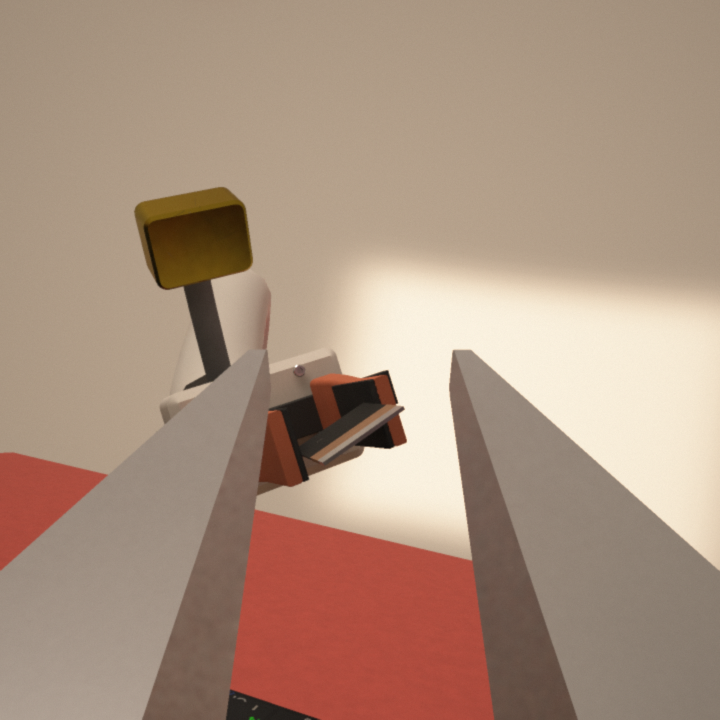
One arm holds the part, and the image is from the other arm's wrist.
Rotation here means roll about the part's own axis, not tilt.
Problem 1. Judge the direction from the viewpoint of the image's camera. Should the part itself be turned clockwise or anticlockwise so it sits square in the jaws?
Clockwise

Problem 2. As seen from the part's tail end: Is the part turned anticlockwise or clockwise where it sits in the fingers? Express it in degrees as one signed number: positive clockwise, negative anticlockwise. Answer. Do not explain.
14.5

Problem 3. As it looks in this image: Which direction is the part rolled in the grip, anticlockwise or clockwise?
Anticlockwise
